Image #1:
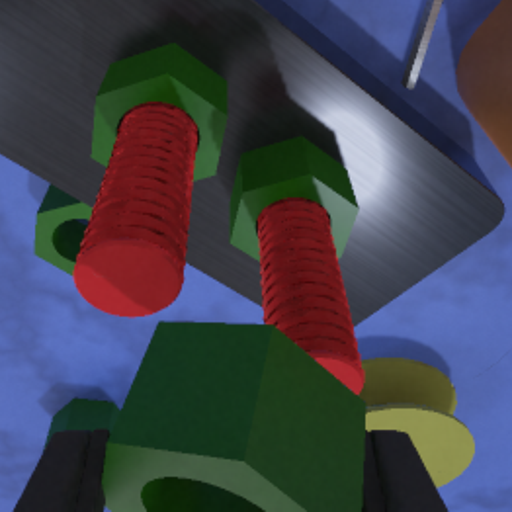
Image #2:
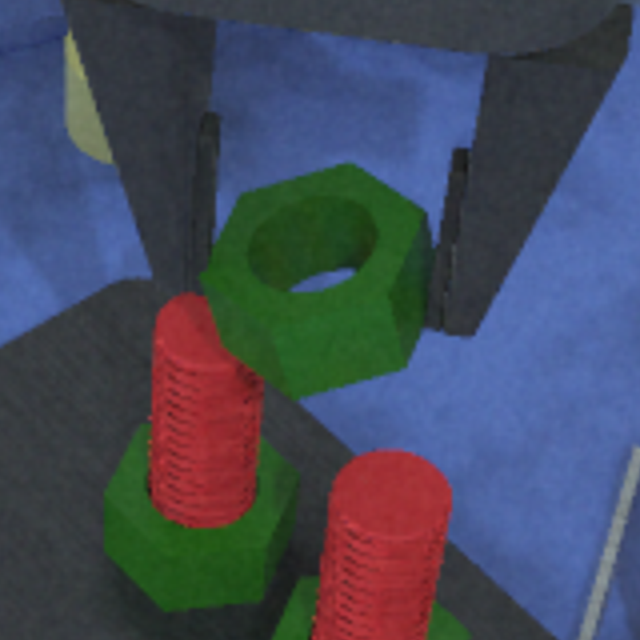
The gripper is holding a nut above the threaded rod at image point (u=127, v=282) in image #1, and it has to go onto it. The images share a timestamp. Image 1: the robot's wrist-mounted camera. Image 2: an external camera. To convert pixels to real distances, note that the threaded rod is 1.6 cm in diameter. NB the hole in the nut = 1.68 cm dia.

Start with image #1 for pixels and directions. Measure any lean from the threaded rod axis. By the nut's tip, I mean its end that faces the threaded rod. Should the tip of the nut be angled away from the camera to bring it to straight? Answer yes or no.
yes
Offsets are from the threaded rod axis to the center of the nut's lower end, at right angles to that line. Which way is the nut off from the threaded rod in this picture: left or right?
right
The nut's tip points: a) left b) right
b
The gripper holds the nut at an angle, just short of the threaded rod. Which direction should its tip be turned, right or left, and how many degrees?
Left, 15 degrees
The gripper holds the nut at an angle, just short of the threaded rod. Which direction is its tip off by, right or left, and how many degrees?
Right, 15 degrees
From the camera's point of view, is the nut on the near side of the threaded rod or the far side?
The far side.
